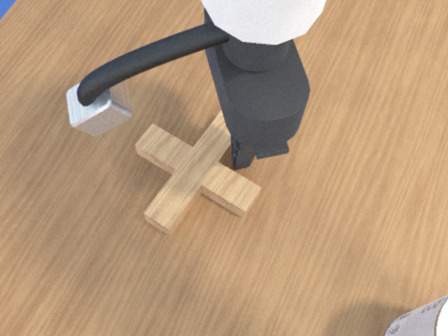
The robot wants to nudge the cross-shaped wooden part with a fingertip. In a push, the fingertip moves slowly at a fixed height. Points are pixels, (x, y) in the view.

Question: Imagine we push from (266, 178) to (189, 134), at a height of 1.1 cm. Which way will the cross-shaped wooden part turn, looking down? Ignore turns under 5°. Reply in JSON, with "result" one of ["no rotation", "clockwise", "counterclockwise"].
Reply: {"result": "counterclockwise"}
